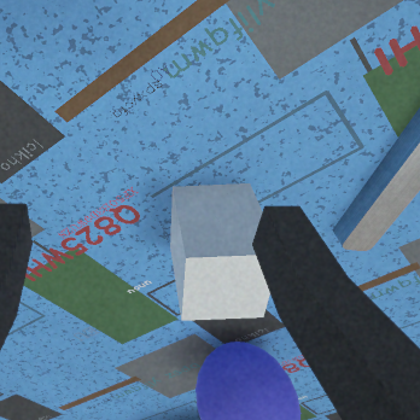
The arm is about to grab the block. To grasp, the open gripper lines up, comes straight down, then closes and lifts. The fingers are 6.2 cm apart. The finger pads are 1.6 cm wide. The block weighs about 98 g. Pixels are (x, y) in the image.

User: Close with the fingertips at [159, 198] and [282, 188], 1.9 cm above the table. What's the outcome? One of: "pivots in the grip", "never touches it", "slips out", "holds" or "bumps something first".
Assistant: never touches it
